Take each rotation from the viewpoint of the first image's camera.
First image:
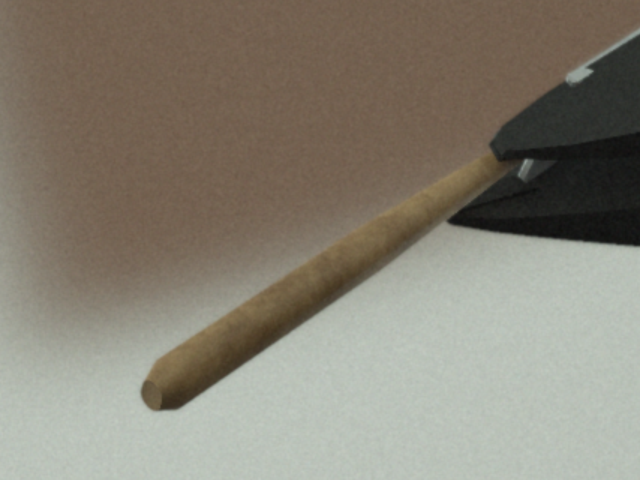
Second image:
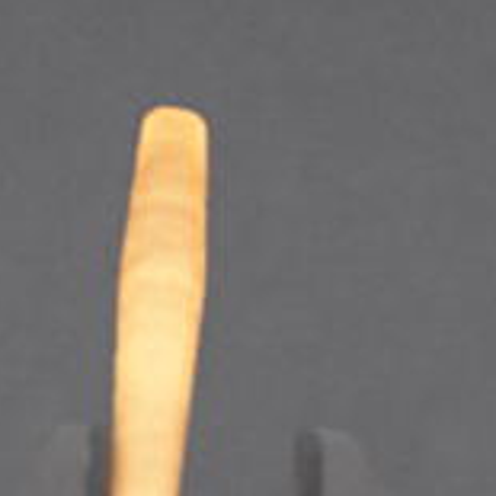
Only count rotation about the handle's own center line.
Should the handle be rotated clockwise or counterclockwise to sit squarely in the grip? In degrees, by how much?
clockwise, 12 degrees
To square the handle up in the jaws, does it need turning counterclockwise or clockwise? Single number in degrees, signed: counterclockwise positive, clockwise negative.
-12
